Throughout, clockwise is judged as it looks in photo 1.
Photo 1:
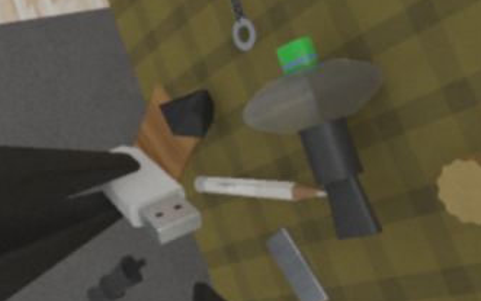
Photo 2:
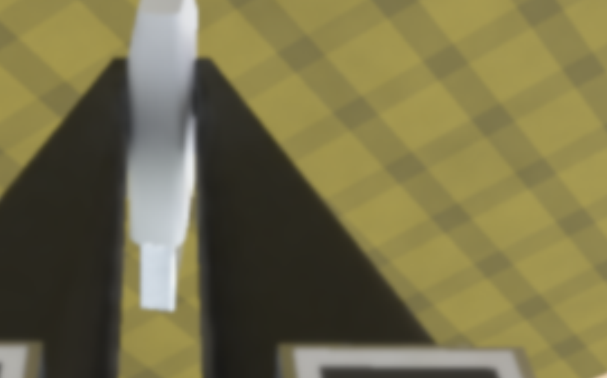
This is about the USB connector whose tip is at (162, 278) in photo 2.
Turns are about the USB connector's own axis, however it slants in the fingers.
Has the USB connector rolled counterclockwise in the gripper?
Yes
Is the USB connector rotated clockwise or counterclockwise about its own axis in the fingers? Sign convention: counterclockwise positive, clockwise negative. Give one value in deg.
7
